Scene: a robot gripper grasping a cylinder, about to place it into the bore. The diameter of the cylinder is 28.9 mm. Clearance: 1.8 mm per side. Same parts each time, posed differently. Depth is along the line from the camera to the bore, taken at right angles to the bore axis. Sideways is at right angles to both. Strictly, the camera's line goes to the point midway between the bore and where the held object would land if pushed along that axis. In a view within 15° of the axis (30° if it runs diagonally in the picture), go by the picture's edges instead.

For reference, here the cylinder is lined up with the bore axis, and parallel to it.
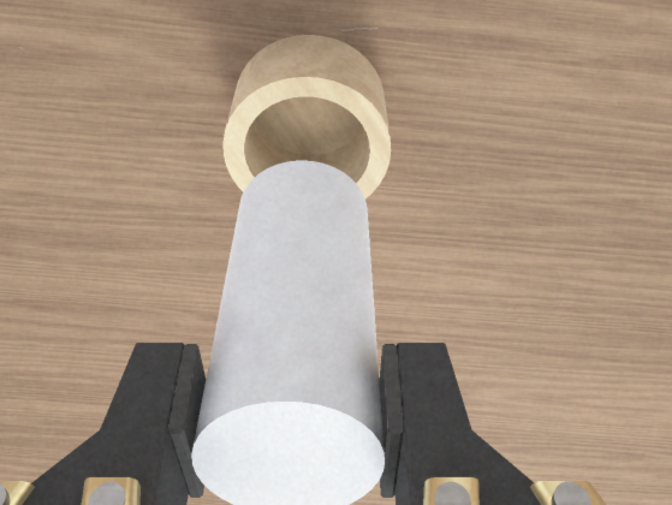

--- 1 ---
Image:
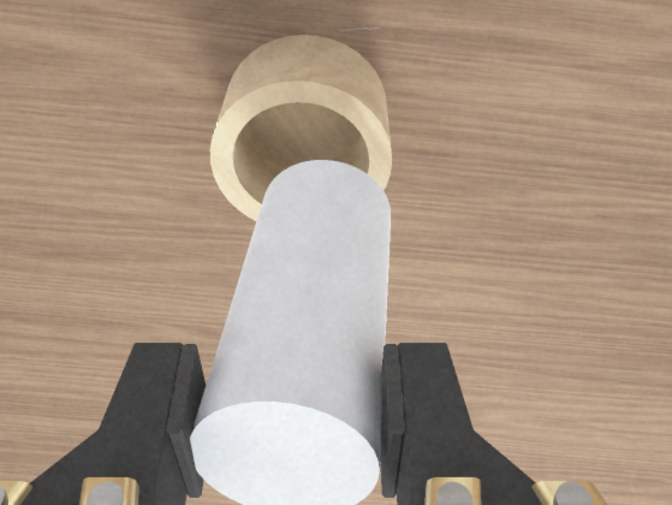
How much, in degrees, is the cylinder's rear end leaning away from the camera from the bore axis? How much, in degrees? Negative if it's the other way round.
1

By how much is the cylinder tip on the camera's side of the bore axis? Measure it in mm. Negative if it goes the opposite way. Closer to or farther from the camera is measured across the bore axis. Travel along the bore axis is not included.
-4.4

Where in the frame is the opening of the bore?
(301, 162)

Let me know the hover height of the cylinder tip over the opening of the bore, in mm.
13.0 mm

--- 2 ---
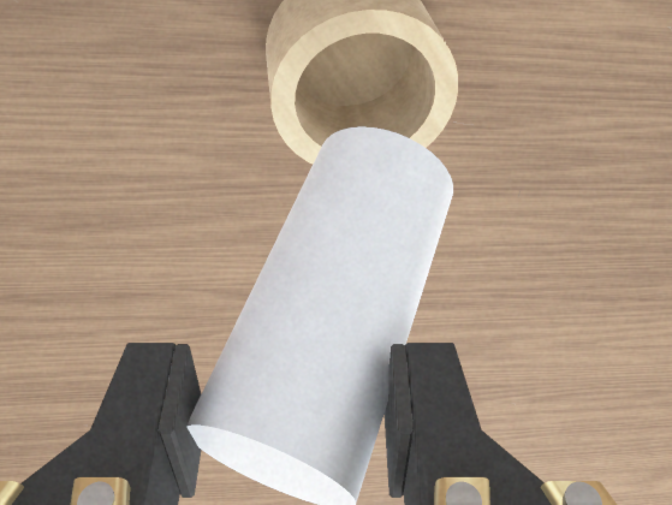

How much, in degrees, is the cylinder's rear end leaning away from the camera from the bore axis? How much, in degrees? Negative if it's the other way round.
8

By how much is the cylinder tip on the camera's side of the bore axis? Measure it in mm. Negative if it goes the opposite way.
-6.2

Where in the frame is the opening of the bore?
(365, 98)

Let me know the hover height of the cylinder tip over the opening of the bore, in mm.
20.9 mm

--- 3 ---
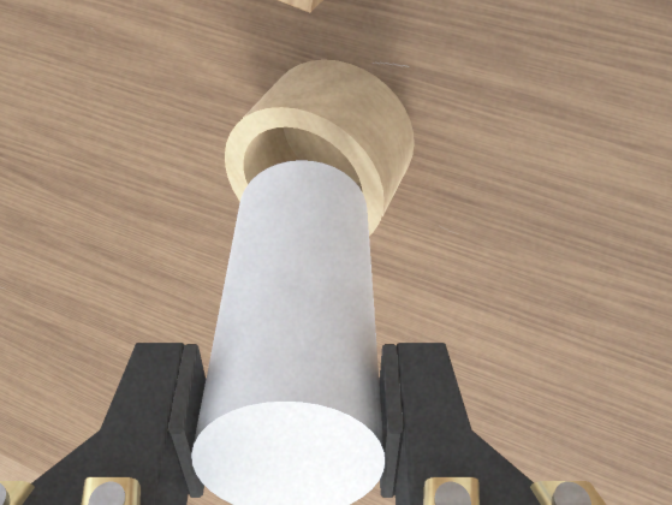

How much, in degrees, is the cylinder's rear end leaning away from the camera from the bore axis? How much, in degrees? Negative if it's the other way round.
-13

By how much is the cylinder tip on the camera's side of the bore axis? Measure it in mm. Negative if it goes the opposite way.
6.7

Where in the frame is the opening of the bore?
(301, 183)

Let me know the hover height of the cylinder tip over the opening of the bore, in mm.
14.5 mm

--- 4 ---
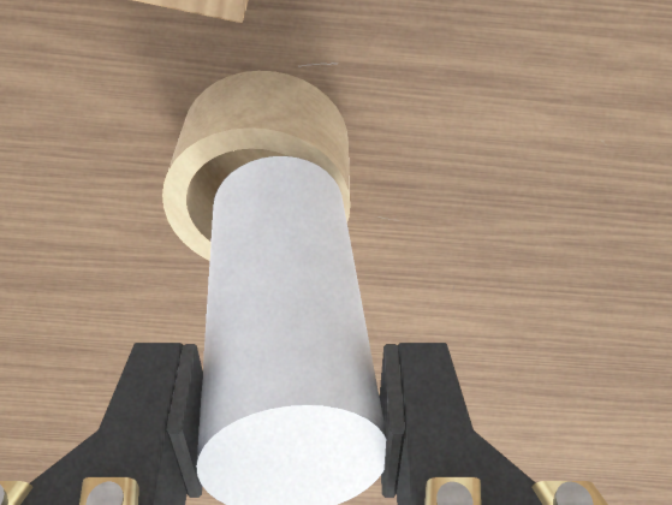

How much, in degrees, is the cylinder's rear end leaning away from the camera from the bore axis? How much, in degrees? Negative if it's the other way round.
-1

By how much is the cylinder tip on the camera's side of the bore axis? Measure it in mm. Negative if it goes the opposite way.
3.3

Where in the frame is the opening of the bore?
(256, 206)

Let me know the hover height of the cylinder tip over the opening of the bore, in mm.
3.9 mm

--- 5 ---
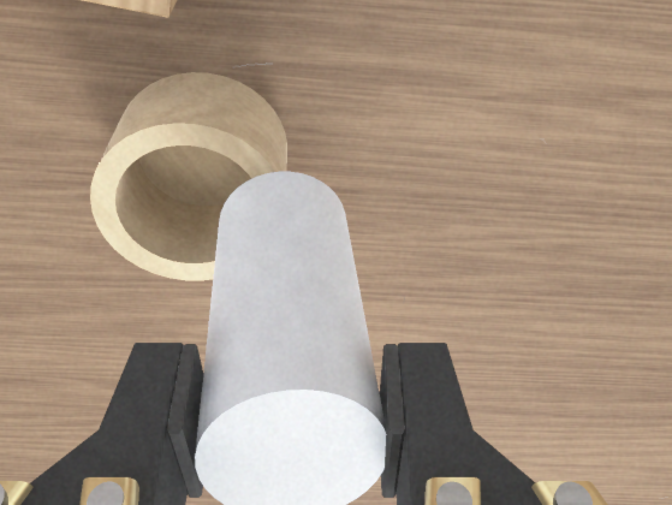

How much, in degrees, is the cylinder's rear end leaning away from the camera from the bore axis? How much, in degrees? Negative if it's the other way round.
-3

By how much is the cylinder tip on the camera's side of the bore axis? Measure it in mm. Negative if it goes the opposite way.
-1.1

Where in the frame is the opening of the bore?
(189, 207)

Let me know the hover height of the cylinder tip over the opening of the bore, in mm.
1.1 mm

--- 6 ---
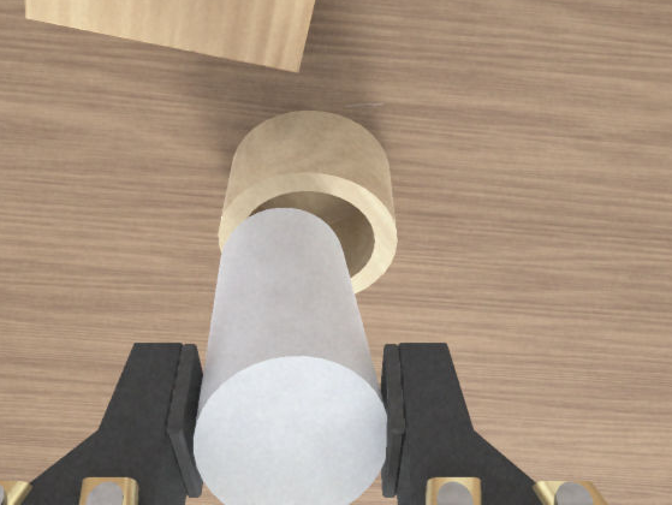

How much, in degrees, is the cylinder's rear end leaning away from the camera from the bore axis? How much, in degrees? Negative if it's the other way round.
-21

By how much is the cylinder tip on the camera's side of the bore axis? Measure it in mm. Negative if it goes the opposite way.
-0.6

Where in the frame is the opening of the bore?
(307, 242)

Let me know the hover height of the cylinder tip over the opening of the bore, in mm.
7.5 mm

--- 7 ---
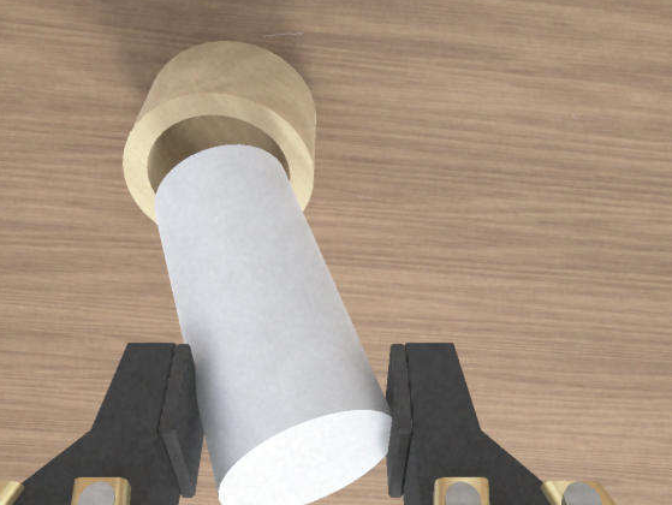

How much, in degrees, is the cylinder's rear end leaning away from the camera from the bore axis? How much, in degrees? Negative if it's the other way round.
2

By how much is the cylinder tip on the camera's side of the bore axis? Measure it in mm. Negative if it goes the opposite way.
1.6

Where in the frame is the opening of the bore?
(219, 175)

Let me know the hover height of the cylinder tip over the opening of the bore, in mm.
8.9 mm
